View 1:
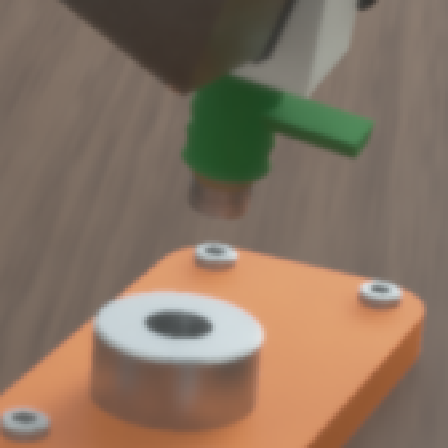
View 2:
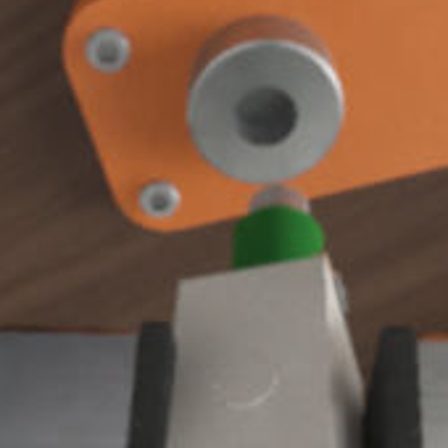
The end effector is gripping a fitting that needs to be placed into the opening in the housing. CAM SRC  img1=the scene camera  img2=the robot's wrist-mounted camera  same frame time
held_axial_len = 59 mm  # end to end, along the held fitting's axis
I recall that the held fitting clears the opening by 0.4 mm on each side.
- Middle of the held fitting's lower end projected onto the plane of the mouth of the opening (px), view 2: (269, 143)
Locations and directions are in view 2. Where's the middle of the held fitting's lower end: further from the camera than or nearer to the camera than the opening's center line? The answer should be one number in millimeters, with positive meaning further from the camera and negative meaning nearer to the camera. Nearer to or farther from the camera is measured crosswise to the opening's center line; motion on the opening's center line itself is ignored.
3
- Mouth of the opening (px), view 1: (178, 324)
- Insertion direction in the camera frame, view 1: [-0.11, 0.91, 0.41]
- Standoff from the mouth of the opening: 14 mm
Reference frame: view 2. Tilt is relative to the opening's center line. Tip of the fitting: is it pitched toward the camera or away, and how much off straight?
Toward, 8°
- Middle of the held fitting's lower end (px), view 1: (218, 204)
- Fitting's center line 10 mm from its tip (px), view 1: (234, 116)
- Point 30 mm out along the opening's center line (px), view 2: (286, 273)
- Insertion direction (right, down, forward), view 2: [0.00, -0.64, 0.77]
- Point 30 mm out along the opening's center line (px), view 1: (202, 43)
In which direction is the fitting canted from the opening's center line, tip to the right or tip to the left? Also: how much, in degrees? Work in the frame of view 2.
6 deg right
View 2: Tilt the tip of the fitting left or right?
Left
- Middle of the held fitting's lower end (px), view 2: (278, 207)
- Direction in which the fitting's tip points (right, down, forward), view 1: [-0.19, 0.82, 0.53]
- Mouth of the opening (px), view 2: (265, 117)
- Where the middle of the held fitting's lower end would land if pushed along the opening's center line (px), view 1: (206, 332)
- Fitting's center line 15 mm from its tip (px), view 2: (275, 314)
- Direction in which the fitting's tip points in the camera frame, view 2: [0.08, -0.74, 0.67]
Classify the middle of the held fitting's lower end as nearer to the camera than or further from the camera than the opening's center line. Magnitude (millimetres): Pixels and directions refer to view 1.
1 mm nearer
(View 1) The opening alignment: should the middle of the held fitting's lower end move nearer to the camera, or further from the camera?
Further
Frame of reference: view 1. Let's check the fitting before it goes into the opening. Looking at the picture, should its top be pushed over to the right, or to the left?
Left
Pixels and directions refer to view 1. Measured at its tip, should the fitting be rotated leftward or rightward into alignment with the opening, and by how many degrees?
Rightward, 4°
